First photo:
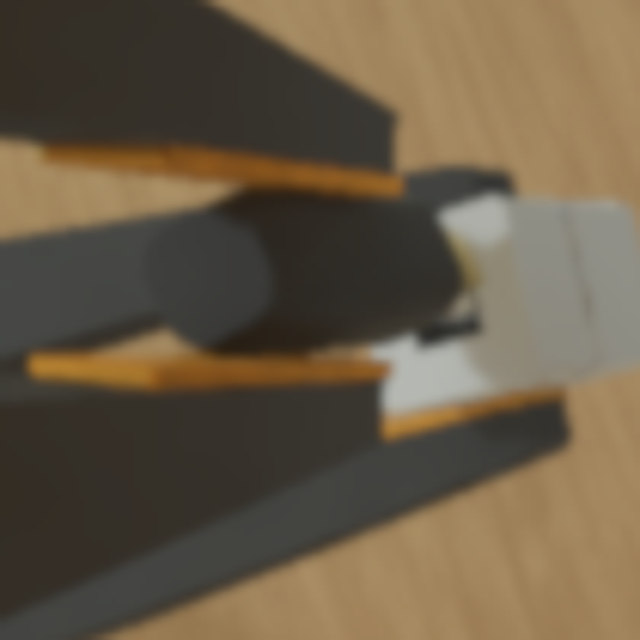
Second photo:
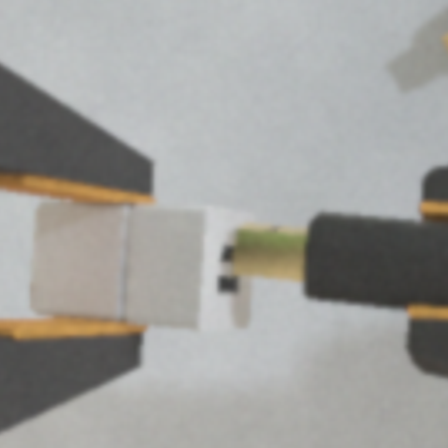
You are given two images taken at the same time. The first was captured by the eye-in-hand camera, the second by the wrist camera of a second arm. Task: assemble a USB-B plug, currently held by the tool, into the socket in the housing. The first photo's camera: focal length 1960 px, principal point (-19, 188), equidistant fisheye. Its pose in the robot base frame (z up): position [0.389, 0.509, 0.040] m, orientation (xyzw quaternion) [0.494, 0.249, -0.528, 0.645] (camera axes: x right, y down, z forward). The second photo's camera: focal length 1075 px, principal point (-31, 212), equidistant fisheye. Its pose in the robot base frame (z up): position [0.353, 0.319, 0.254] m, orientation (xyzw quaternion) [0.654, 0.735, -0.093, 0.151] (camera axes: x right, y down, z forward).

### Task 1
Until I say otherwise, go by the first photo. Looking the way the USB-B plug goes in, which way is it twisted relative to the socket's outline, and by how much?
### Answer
Counterclockwise, 13°
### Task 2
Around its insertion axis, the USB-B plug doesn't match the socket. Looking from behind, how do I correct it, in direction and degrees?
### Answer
Clockwise by 13°
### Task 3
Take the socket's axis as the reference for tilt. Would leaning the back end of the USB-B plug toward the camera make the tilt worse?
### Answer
Yes
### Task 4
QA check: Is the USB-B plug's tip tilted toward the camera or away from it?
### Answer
The tip is tilted 10° away from the camera.
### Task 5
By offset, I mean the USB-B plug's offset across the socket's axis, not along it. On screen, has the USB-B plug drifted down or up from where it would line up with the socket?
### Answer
Up
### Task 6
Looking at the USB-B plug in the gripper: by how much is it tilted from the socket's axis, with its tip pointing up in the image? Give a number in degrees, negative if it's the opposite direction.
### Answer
0
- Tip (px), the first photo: (440, 269)
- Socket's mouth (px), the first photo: (442, 306)
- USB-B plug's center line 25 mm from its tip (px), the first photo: (343, 271)
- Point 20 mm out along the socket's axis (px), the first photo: (337, 310)
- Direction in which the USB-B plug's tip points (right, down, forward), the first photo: [0.57, 0.03, 0.82]
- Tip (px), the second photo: (239, 247)
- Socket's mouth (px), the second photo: (229, 269)
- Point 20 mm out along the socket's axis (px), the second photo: (347, 276)
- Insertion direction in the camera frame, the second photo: [-0.79, -0.03, 0.62]
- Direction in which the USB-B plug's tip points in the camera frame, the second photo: [-0.87, -0.09, 0.48]
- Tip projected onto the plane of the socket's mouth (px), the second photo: (234, 246)
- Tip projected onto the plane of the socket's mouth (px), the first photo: (445, 269)
